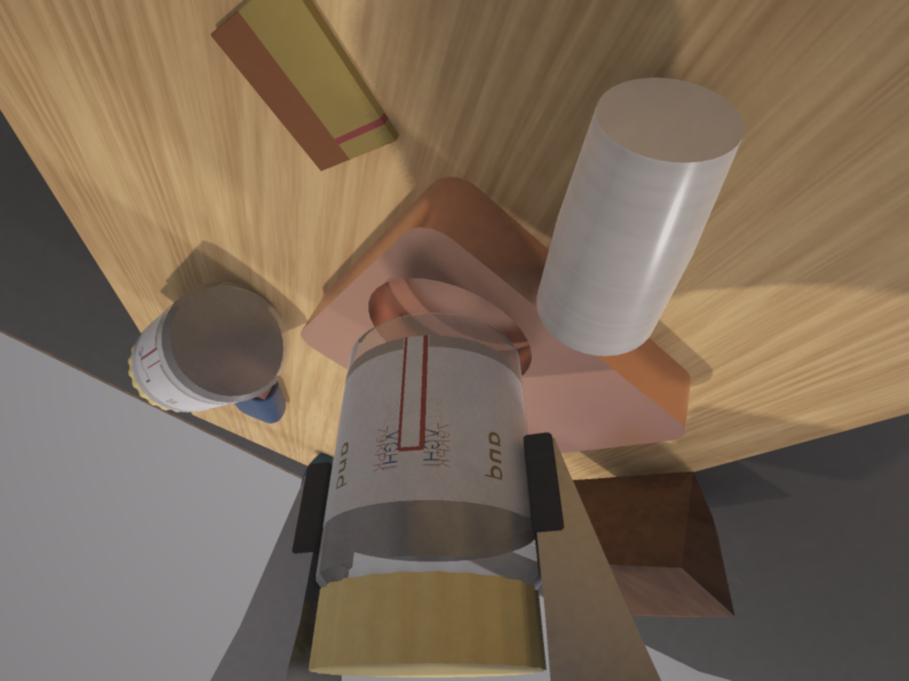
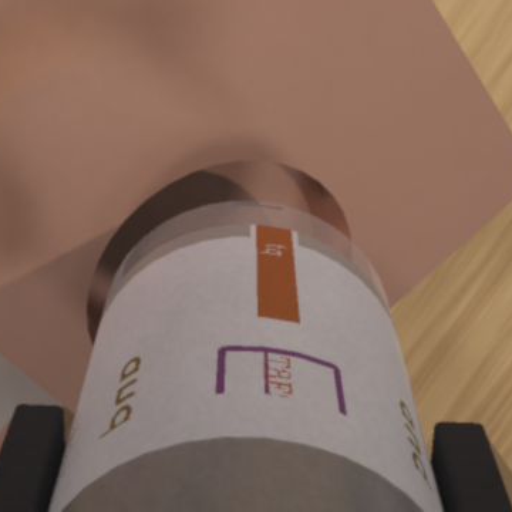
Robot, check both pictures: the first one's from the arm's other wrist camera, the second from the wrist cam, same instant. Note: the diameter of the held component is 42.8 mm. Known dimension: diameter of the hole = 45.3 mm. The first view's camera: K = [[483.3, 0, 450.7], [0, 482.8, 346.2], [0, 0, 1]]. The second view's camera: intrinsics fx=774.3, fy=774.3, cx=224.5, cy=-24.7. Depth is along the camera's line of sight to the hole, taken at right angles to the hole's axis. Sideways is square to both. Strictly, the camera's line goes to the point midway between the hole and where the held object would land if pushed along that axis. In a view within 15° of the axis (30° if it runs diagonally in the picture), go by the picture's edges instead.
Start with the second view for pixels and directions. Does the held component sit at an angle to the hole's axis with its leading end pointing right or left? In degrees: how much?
right, 18°
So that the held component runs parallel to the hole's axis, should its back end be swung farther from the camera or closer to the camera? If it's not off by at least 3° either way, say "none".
farther
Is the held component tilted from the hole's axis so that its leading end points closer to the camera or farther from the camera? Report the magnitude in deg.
farther, 10°
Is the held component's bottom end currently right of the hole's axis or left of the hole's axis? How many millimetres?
0 mm
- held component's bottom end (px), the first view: (435, 362)
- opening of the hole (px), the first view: (447, 338)
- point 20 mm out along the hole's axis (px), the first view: (419, 403)
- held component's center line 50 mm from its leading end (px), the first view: (430, 574)
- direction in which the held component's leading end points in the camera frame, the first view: [0.00, -0.80, 0.60]
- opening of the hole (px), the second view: (226, 287)
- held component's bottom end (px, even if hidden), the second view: (246, 319)
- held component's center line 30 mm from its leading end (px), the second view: (245, 496)
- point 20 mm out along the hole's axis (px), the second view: (273, 378)
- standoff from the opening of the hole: 8 mm
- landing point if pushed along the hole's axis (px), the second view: (229, 286)
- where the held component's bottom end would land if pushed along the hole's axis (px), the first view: (445, 337)
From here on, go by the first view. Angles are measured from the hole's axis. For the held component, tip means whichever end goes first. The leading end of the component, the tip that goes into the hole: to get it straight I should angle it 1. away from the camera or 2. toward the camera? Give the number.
2
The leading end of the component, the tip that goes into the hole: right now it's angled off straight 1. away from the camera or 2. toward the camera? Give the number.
1
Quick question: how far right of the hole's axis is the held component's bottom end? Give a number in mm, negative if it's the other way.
0
